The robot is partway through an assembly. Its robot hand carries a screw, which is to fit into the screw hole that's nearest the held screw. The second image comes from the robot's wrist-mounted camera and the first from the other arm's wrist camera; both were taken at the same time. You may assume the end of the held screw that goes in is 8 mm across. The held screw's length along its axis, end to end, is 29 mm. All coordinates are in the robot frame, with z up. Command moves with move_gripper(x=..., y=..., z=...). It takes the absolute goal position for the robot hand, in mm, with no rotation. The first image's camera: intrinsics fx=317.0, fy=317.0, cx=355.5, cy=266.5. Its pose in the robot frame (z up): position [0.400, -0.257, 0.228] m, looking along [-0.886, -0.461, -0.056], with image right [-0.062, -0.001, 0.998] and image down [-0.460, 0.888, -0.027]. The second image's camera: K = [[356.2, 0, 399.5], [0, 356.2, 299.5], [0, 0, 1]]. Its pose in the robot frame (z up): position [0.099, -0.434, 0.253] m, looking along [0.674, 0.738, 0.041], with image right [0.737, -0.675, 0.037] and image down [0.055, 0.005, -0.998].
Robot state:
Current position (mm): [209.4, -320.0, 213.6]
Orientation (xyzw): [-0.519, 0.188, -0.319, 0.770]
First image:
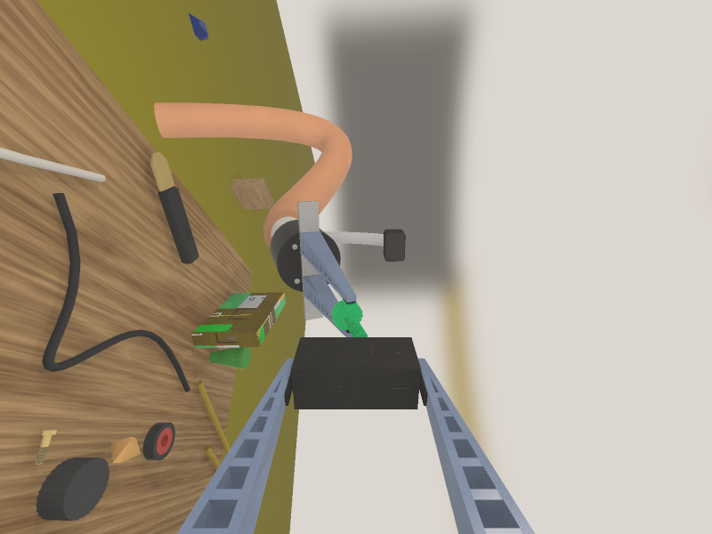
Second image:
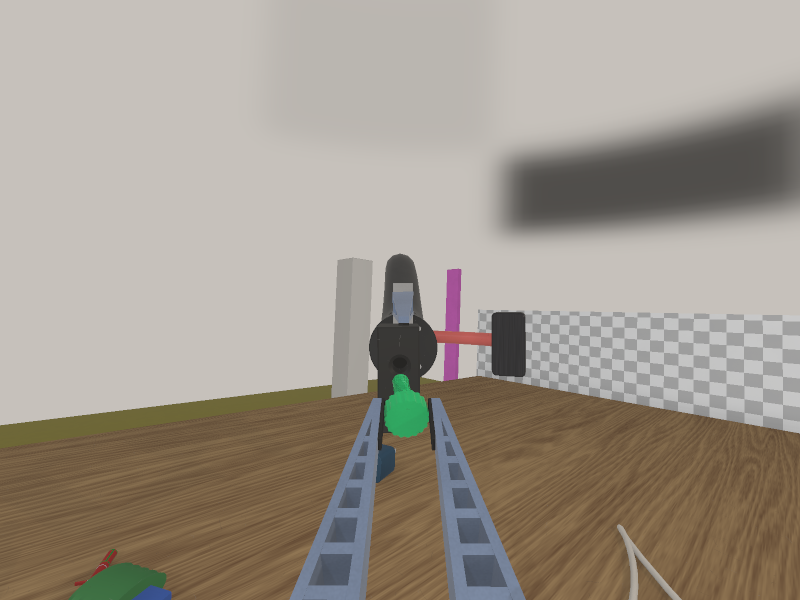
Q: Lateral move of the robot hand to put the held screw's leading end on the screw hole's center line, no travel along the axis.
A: move_gripper(x=208.9, y=-319.8, z=218.2)
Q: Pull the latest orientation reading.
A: [-0.519, 0.188, -0.319, 0.770]
